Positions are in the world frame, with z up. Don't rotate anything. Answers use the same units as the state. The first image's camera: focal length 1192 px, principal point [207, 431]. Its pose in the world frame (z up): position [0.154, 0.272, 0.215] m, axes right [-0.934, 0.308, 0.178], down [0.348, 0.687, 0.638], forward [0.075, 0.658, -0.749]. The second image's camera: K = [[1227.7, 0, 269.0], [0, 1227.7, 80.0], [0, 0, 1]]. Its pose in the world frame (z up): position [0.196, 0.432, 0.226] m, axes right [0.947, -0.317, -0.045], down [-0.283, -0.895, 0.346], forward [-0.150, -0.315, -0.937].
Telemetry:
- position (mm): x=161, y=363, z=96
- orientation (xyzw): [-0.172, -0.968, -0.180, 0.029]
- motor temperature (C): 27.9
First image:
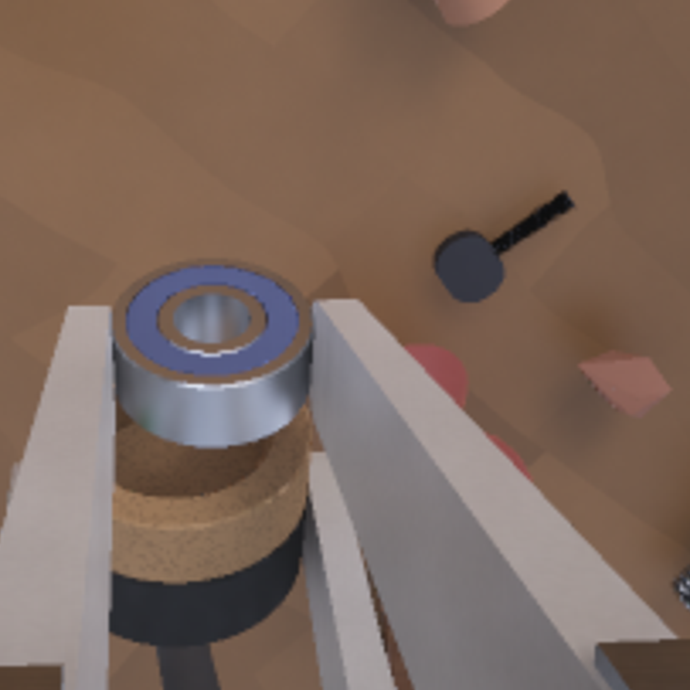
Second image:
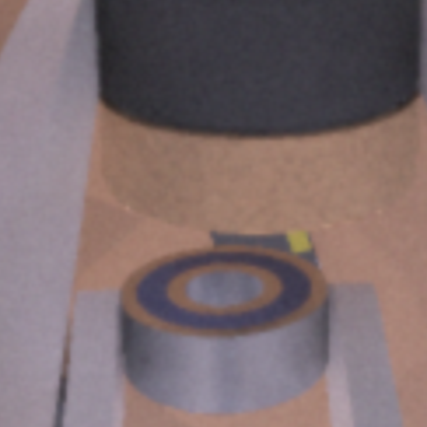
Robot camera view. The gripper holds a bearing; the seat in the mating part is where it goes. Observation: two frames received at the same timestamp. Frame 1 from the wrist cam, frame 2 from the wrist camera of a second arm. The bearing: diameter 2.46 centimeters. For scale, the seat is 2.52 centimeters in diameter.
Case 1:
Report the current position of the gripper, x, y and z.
x=161, y=363, z=96

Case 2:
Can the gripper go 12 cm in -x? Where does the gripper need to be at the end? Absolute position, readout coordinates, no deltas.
x=41, y=363, z=96

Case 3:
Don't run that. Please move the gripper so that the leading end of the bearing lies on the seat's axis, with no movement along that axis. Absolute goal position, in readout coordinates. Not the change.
x=165, y=361, z=90
